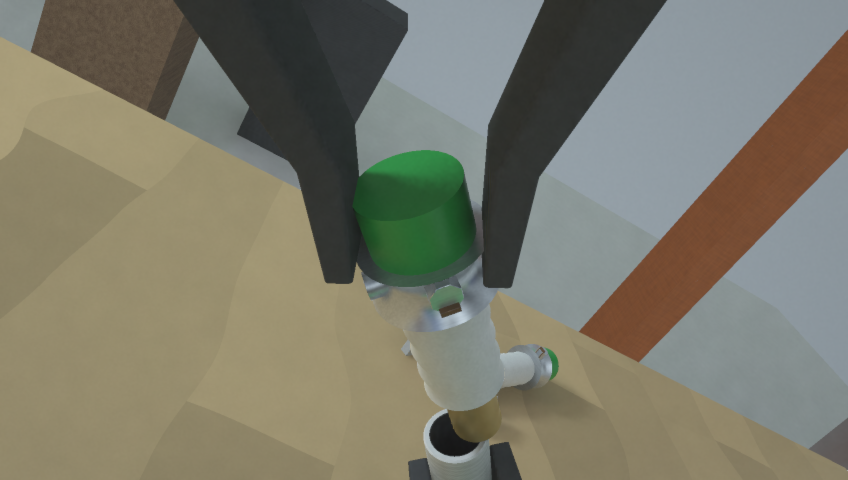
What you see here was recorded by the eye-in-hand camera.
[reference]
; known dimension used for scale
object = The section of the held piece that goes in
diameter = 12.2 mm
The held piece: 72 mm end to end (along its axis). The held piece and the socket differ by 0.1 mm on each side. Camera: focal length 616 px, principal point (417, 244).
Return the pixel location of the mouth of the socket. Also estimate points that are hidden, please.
(455, 433)
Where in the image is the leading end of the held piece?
(477, 421)
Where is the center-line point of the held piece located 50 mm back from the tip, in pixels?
(433, 275)
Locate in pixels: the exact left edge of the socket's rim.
(430, 435)
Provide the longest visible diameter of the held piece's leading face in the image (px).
47 px
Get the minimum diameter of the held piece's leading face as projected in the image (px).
41 px
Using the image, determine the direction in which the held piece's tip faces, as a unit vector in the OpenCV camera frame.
[0.23, 0.74, 0.63]
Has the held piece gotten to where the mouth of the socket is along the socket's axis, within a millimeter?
Yes
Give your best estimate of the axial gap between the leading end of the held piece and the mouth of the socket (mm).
1 mm
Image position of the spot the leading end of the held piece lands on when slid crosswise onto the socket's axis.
(455, 431)
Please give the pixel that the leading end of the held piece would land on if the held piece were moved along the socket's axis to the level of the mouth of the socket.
(477, 423)
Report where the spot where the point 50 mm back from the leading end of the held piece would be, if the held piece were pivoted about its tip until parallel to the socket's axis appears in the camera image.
(462, 264)
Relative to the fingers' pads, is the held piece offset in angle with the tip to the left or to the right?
Right
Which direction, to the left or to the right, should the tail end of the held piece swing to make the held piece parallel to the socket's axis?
Right
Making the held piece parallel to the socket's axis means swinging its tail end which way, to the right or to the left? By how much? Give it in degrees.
Right, 7 degrees
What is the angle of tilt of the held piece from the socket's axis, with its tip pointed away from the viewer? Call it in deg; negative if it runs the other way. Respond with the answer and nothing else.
2
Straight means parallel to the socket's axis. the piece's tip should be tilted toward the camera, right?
yes
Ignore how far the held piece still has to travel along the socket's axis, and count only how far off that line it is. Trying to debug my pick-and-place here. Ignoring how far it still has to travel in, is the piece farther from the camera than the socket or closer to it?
Farther
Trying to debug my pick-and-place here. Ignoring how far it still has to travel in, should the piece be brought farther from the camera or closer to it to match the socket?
Closer
